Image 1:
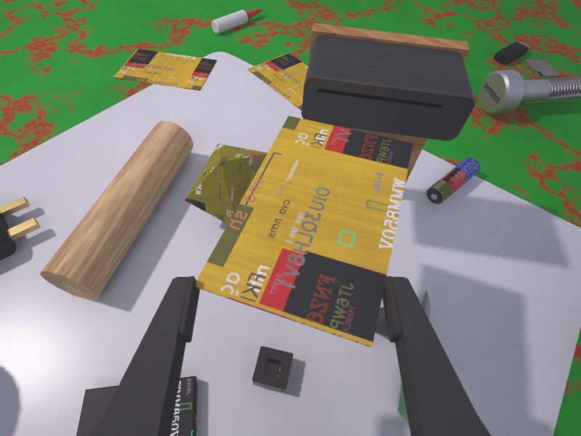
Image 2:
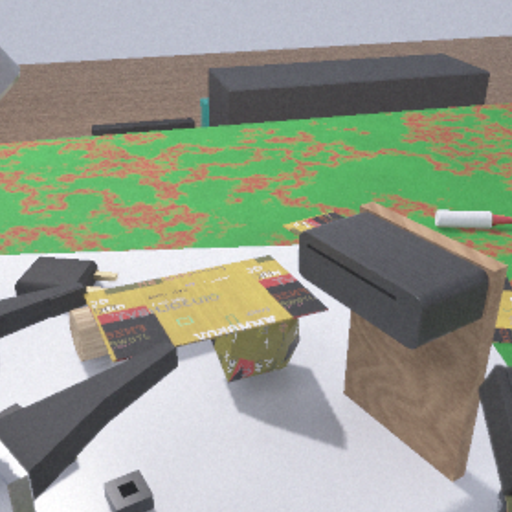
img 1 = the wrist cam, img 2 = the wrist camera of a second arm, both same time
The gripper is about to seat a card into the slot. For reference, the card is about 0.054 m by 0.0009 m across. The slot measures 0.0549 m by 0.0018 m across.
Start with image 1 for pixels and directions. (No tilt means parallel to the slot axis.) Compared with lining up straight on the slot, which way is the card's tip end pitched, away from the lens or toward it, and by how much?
Away from the lens, 2°
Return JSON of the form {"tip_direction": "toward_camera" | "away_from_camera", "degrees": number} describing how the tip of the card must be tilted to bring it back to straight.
{"tip_direction": "toward_camera", "degrees": 2}
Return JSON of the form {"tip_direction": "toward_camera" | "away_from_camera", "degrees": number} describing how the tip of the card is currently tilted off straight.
{"tip_direction": "away_from_camera", "degrees": 2}
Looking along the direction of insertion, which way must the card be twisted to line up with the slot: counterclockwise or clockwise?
clockwise
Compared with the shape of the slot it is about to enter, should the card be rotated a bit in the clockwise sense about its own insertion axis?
Yes
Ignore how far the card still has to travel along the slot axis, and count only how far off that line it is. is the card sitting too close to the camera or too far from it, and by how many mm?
too far from the camera, 2.7 mm
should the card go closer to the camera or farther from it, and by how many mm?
closer to the camera, 2.7 mm
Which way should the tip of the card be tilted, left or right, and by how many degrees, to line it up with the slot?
Left, 11 degrees
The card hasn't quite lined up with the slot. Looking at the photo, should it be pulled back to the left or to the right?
It should be pulled back to the right.
